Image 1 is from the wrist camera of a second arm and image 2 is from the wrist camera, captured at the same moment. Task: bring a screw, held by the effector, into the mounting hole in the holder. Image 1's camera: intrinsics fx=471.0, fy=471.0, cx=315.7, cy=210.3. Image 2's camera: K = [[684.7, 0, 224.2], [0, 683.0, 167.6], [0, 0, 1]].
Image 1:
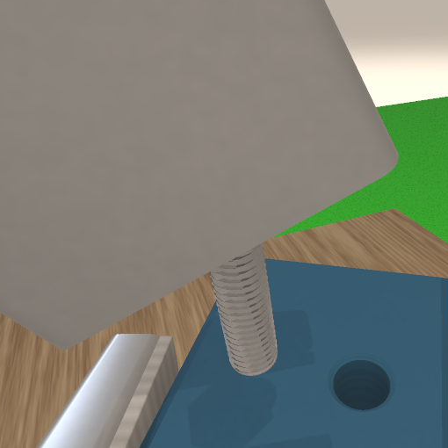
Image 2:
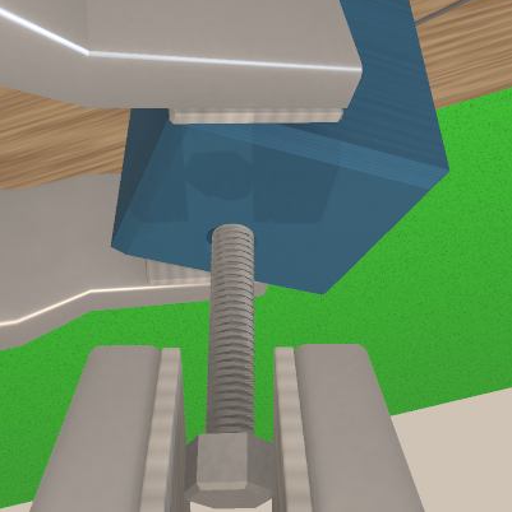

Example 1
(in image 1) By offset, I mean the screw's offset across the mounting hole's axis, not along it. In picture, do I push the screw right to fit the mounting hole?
Yes
